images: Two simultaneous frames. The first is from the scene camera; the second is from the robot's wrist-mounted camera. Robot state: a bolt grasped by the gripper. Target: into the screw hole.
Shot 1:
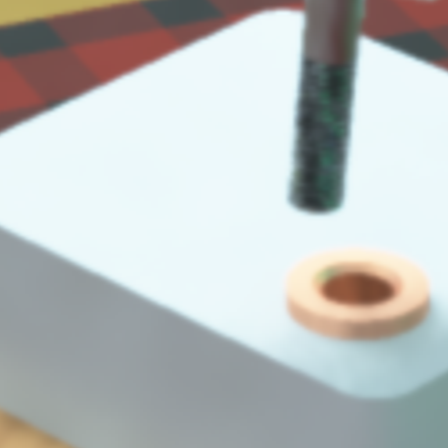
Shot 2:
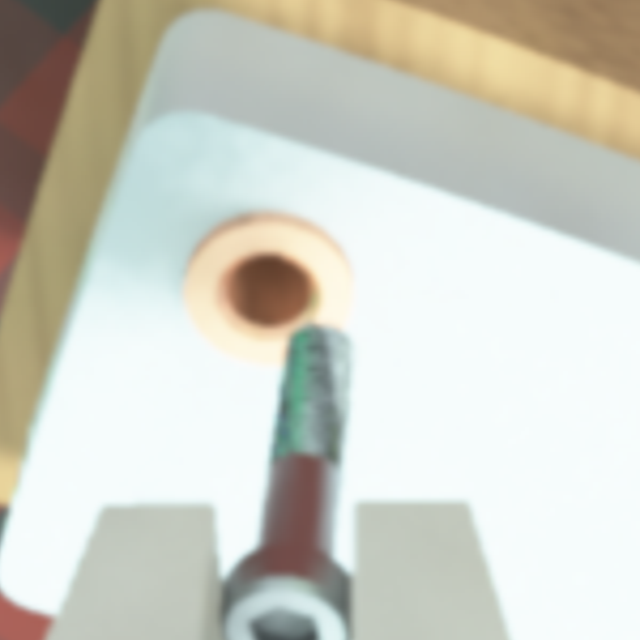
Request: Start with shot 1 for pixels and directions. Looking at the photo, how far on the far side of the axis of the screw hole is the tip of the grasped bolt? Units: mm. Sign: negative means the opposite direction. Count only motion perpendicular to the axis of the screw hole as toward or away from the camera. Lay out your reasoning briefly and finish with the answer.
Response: Shot 1: tip at [315, 202], screw hole at [357, 283]
Shot 2: tip at [320, 348], screw hole at [268, 297]
Let g be the gap along the axis, d the offset away from shot 1's camera, and s the offset to the right in shot 1
s ≈ -4.4 mm
In shot 1 it looks 7.9 mm out along the axis: 0.87 g + 0.5 d = 7.9
In shot 2 it looks 3.8 mm out along the axis: 0.53 g + 0.76 d + 0.37 s = 3.8
Solving: g = 8.3 mm, d = 1.4 mm
Answer: 1.4
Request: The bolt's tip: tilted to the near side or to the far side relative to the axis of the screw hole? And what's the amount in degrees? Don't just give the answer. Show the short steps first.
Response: Tip at [315, 202]
20 mm back along its center line: [332, 21]
If it were straight, that would be at [318, 22]
The difference has a component of 2.0 px to the far side
At about 4.54 px/mm, that's 2.0 / 4.54 = 0.4 mm
Its rear end leans asin(0.4 / 20) = 1° that way, so its tip points to the near side
Answer: 1 deg to the near side
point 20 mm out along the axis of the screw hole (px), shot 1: [362, 106]
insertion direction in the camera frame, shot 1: [-0.01, 0.91, 0.42]
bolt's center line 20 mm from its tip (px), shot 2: [300, 511]
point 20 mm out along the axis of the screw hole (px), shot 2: [256, 436]
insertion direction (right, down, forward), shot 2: [-0.01, -0.72, 0.70]
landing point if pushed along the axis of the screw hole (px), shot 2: [322, 294]
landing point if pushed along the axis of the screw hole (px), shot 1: [313, 275]
